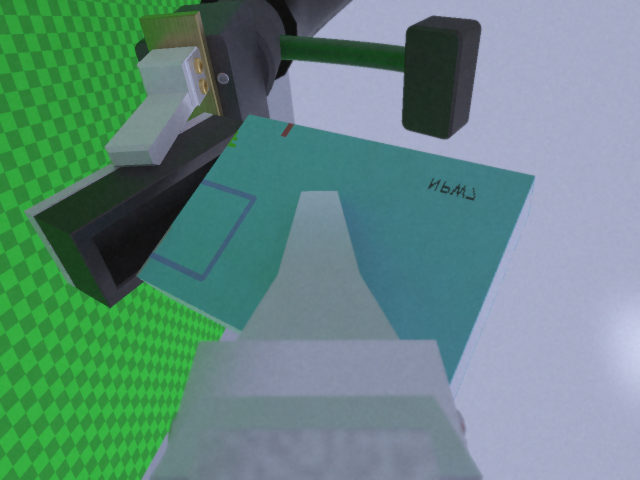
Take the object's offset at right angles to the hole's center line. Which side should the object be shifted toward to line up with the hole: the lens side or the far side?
the far side

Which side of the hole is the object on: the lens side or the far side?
the lens side

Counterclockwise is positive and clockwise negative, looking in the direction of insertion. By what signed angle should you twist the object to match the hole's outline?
-24°

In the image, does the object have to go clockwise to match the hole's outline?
Yes.

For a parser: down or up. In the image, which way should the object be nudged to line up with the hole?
down

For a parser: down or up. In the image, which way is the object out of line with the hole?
up

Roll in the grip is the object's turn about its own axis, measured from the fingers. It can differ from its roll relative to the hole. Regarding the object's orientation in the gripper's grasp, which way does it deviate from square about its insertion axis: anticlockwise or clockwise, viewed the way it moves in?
Anticlockwise
